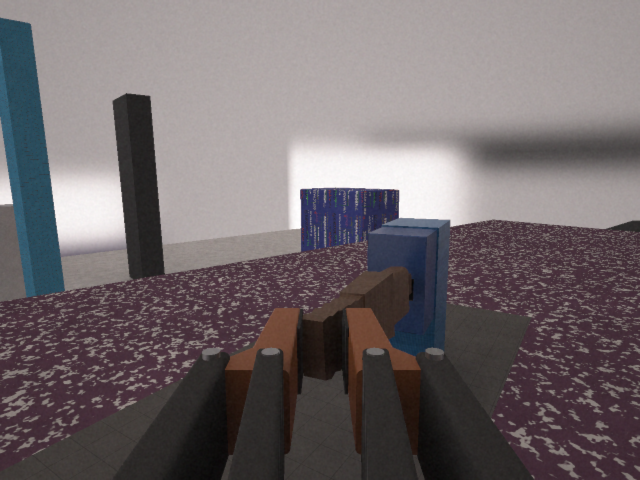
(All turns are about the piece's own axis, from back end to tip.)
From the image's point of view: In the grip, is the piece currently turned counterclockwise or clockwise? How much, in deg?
counterclockwise, 3°
